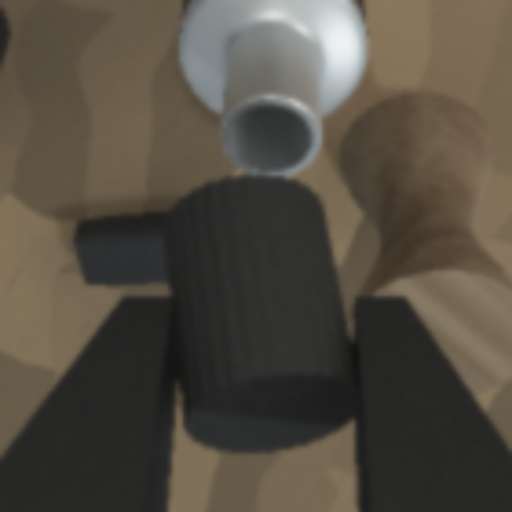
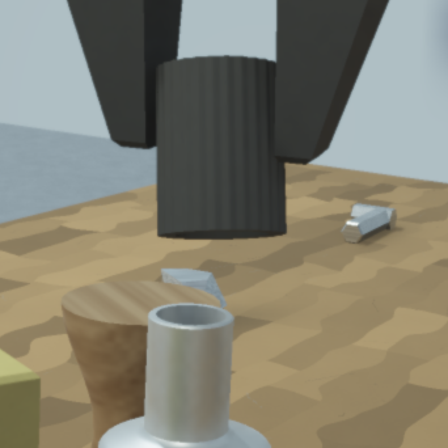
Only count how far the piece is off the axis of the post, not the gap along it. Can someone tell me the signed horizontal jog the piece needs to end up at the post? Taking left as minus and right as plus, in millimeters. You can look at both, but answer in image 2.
-4.1 mm

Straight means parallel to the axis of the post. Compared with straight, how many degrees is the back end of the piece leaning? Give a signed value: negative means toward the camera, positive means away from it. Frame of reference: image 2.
+18°

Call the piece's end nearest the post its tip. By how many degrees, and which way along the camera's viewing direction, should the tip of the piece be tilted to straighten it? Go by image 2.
18° away from the camera

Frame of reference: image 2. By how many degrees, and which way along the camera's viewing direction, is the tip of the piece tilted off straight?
18° toward the camera

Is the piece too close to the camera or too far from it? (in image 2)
Too far

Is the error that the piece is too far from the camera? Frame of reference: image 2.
Yes

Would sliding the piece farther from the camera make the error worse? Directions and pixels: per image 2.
Yes

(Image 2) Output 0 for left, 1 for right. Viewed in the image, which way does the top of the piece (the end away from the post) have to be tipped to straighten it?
1

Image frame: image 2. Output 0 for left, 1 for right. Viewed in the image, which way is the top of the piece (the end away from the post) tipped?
0
